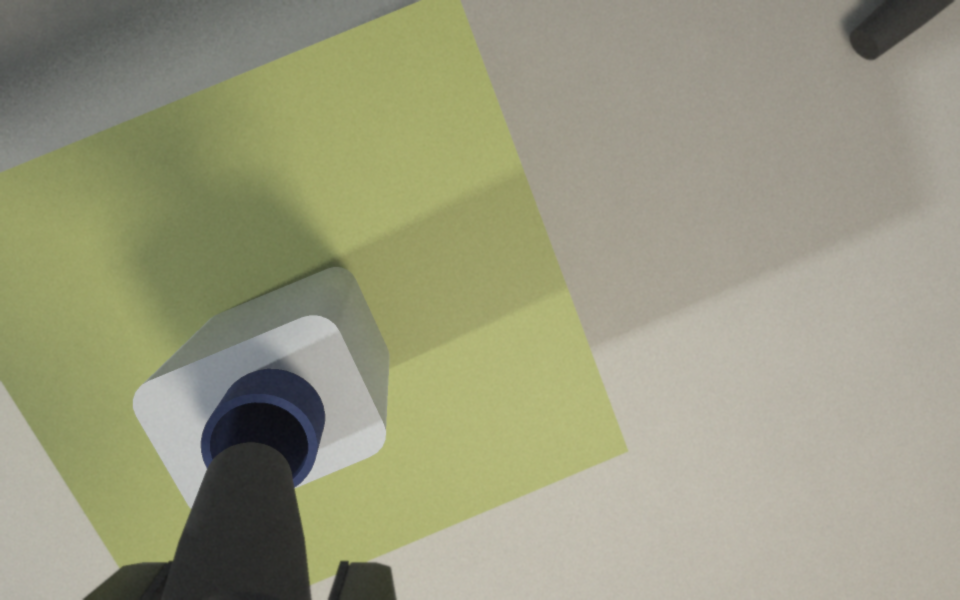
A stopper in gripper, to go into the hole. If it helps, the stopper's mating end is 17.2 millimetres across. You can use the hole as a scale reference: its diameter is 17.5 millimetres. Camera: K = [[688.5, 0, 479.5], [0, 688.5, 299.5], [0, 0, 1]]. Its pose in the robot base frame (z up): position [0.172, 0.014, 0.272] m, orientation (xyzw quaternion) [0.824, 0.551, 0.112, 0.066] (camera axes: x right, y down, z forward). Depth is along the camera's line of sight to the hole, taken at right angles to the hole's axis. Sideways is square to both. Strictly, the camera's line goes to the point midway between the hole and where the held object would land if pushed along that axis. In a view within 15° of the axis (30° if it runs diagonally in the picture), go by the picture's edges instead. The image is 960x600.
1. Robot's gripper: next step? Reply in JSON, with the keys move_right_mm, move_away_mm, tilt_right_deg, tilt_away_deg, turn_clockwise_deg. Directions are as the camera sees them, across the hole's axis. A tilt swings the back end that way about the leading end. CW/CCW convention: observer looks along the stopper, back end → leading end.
{"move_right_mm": -0.7, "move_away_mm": -1.1, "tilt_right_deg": -8, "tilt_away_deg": 4, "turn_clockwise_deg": 0}

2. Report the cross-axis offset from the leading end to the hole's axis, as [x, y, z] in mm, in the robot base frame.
[-1.2, 0.3, 0.0]

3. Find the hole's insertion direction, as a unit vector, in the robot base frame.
[0.00, 0.00, -1.00]

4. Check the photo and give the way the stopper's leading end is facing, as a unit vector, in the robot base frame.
[-0.06, -0.16, -0.99]
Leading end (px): (248, 481)
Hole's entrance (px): (259, 447)
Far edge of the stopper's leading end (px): (232, 518)
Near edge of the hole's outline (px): (277, 405)
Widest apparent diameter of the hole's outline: 98 px
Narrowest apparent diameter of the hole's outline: 87 px
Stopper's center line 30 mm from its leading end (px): (238, 591)
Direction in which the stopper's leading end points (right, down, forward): [-0.27, -0.22, 0.94]

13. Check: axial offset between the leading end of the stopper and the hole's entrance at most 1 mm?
No
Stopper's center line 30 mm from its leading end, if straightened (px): (197, 597)
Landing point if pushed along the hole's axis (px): (260, 453)
